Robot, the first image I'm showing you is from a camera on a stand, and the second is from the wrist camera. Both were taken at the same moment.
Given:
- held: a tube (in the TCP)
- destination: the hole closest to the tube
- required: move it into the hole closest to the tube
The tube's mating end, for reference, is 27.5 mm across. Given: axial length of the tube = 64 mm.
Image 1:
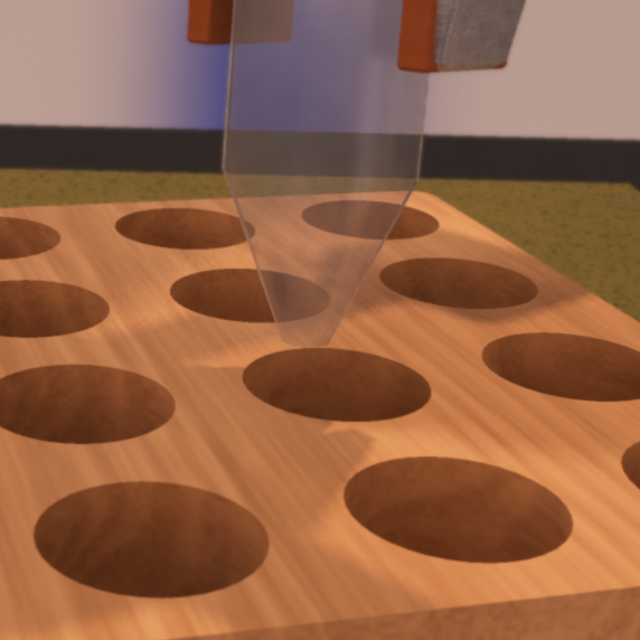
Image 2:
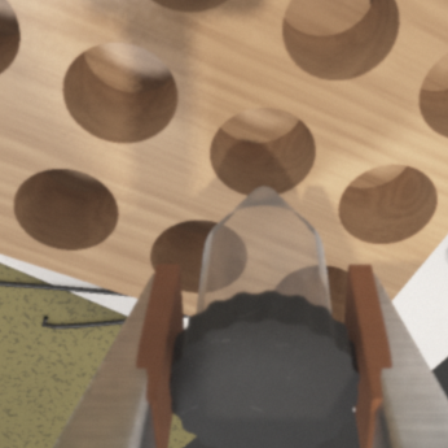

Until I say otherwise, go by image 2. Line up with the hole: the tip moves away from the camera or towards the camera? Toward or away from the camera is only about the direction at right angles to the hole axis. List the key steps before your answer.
Image 2: tip at (264, 197), hole at (263, 154)
Image 1: tip at (304, 340), hole at (336, 382)
Let g be the gap along the axis, d the offset away from image 2's camera, and s the offset to the right in image 2
s ≈ -0.8 mm
In image 2 it looks 11.3 mm out along the axis: 0.55 g + 0.84 d = 11.3
In image 1 it looks 5.6 mm out along the axis: 0.92 g - 0.32 d - 0.21 s = 5.6
Solving: g = 8.6 mm, d = 7.8 mm
So: Towards

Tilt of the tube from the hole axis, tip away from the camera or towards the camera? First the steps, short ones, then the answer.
Tip at (264, 197)
50 mm back along its center line: (263, 337)
If it were straight, that would be at (278, 350)
The difference has a component of 14.0 px towards the camera
At about 3.52 px/mm, that's 14.0 / 3.52 = 4.0 mm
Its rear end leans asin(4.0 / 50) = 5° that way, so its tip points away from the camera
So: Away

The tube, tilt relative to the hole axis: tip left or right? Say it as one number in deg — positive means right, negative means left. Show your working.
Tip at (264, 197)
50 mm back along its center line: (263, 337)
If it were straight, that would be at (278, 350)
The difference has a component of 12.6 px left
At about 5.11 px/mm, that's 12.6 / 5.11 = 2.5 mm
Its rear end leans asin(2.5 / 50) = 3° that way, so its tip points right
So: 3
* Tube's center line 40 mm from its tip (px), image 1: (328, 64)
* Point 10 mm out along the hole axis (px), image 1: (341, 321)
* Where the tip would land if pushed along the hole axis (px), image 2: (262, 178)
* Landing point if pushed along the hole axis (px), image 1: (300, 395)
